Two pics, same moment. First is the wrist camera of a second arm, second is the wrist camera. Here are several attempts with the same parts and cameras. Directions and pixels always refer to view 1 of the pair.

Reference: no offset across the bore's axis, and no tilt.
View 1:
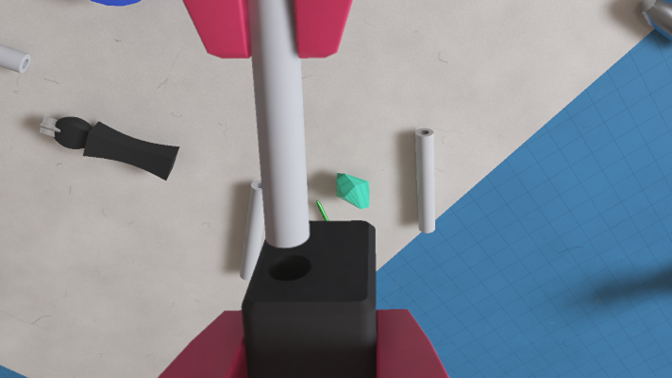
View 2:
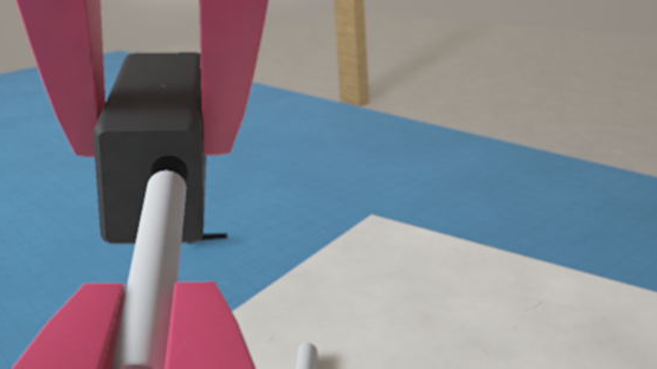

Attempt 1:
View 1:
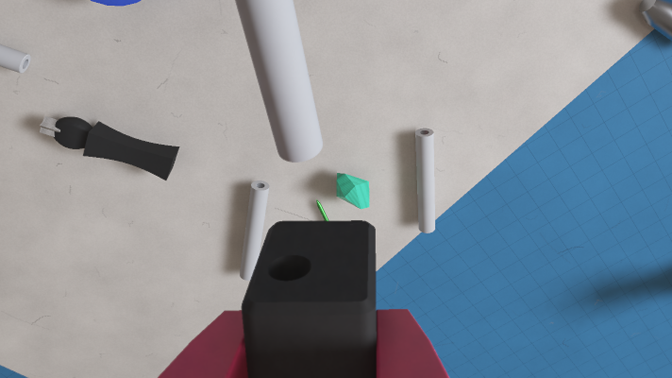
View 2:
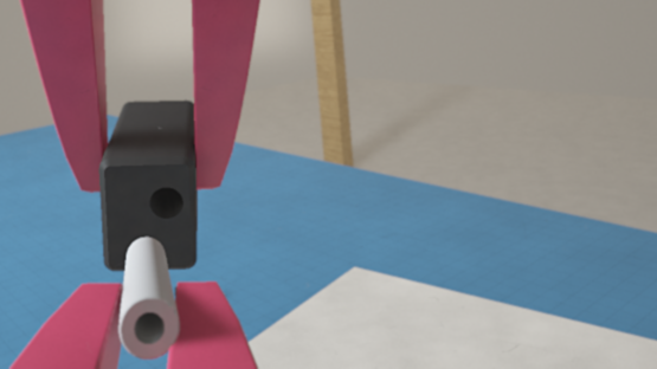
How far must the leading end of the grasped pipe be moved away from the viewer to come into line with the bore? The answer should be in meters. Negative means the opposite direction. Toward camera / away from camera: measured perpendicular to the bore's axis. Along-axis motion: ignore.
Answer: -0.0002
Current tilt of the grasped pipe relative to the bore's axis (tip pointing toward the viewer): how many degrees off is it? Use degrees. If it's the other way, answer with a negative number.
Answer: -18
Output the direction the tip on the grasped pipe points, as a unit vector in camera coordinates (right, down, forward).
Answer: [0.10, 0.79, 0.60]

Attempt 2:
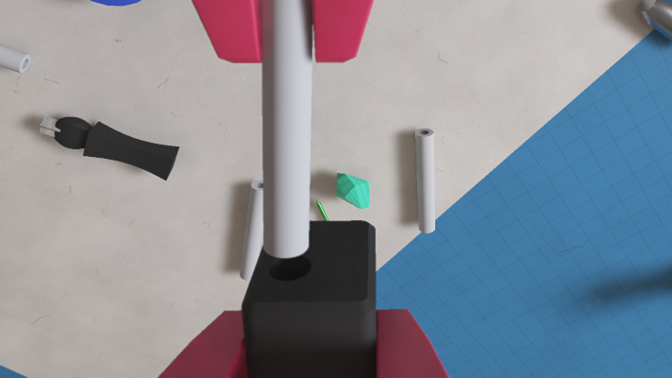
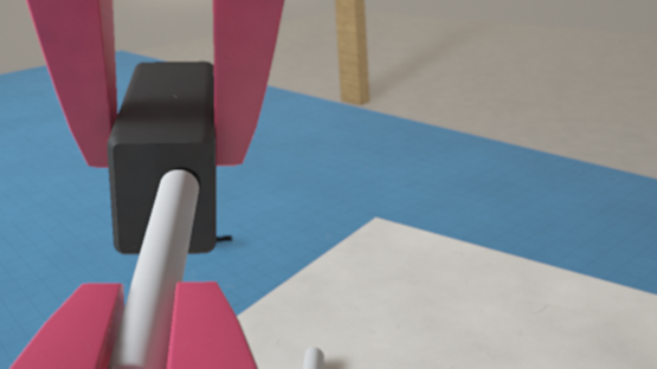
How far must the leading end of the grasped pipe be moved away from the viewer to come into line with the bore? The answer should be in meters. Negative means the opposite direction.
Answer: +0.0036
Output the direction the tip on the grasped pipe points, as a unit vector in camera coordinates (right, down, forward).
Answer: [-0.06, 0.95, 0.30]
